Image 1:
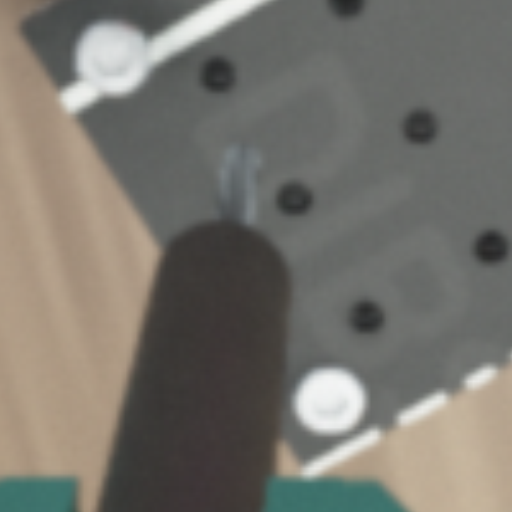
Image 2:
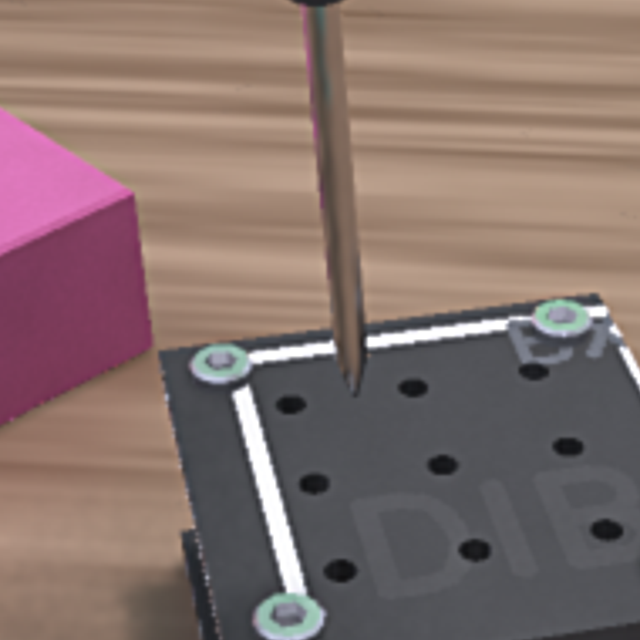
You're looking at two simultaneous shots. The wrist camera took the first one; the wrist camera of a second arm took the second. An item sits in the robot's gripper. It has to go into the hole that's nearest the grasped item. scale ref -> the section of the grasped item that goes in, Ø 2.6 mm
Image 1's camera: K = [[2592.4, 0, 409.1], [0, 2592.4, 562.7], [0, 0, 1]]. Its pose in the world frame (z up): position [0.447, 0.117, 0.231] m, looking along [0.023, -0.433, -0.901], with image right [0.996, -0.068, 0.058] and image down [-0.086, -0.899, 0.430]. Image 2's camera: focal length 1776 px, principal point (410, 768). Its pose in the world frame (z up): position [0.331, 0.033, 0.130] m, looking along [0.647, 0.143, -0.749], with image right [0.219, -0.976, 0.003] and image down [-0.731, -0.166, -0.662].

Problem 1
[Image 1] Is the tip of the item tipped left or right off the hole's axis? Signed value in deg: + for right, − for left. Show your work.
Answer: Tip at (244, 147)
50 mm back along its center line: (209, 367)
If it were straight, that would be at (245, 399)
The difference has a component of 35.0 px left
At about 17.72 px/mm, that's 35.0 / 17.72 = 2.0 mm
Its rear end leans asin(2.0 / 50) = 2° that way, so its tip points right
Answer: 2
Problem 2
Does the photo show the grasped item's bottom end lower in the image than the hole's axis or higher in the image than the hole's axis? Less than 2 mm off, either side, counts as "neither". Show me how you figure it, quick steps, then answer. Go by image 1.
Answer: Tip at (244, 147), hole at (217, 75)
Gap along the axis ≈ 17.0 mm
Pushed straight in, it lands at (244, 87)
Its miss has a component of 12.3 px down in the image
Scale that way ≈ 12.3 px/mm
Offset = 12.3 / 12.3 = 1.0 mm
Answer: neither
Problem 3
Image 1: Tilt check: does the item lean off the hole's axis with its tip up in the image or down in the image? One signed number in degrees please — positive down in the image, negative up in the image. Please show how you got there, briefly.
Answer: Tip at (244, 147)
50 mm back along its center line: (209, 367)
If it were straight, that would be at (245, 399)
The difference has a component of 32.8 px up in the image
At about 16.49 px/mm, that's 32.8 / 16.49 = 2.0 mm
Its rear end leans asin(2.0 / 50) = 2° that way, so its tip points down in the image
Answer: 2
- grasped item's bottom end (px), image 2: (355, 396)
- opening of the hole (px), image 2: (340, 570)
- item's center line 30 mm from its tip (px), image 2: (323, 33)
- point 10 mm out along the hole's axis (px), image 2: (337, 479)
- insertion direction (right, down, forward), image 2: [0.00, 0.66, 0.75]
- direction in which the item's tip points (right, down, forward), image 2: [0.05, 0.64, 0.77]
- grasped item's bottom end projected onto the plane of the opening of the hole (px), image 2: (359, 557)
